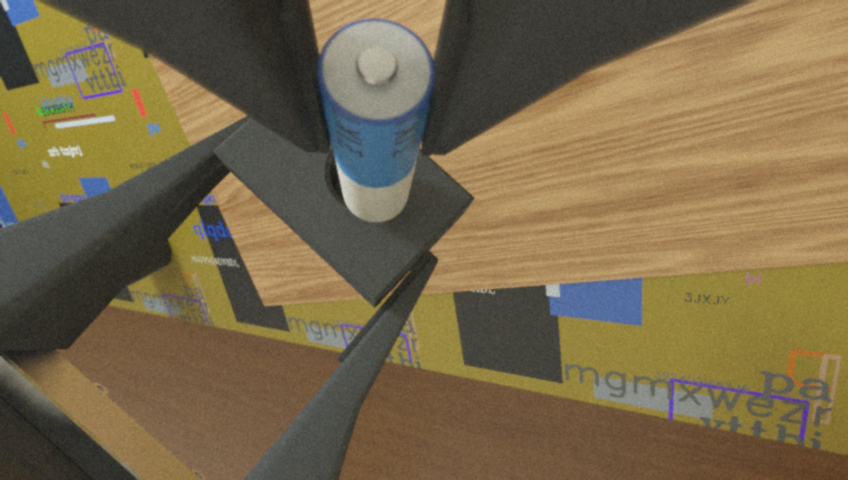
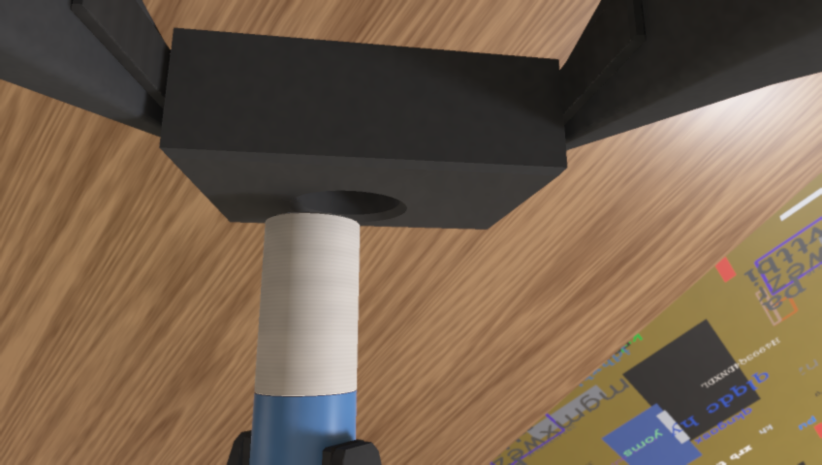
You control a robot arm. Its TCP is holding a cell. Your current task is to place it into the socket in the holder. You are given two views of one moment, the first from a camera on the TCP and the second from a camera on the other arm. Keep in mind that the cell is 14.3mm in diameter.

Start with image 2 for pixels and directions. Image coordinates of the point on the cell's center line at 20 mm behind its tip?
(307, 355)
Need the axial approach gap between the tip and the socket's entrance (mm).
3
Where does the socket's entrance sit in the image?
(348, 208)
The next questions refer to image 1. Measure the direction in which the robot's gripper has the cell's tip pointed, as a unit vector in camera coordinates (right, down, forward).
[-0.10, 0.20, 0.98]
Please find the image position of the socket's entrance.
(366, 171)
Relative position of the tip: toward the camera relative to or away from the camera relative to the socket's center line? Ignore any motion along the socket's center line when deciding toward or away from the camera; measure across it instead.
toward
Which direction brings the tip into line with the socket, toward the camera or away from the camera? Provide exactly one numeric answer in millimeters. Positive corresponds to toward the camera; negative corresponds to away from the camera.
-6
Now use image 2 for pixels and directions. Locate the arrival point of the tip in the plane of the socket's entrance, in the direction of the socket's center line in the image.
(314, 202)
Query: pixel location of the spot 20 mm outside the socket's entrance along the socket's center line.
(345, 333)
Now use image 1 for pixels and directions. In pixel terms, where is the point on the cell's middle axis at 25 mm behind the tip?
(376, 147)
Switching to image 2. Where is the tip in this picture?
(313, 222)
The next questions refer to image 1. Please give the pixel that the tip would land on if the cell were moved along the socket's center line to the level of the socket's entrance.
(375, 195)
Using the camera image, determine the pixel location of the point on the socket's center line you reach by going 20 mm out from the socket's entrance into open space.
(364, 136)
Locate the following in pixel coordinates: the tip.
(375, 191)
